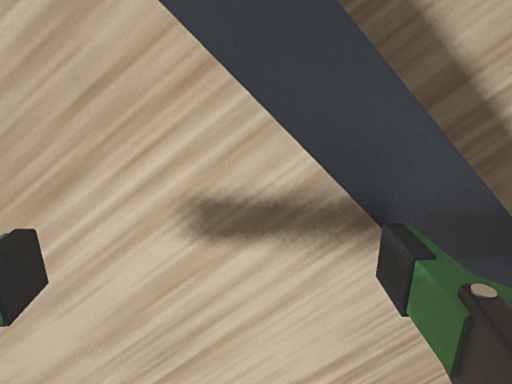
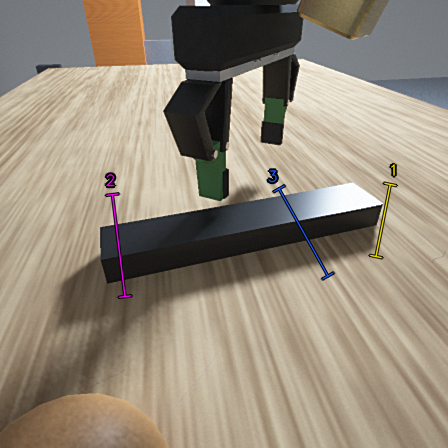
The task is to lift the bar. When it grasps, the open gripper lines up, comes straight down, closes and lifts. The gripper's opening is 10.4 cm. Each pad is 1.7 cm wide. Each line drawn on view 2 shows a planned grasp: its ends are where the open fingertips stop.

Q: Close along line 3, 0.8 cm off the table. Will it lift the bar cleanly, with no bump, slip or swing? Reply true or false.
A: true
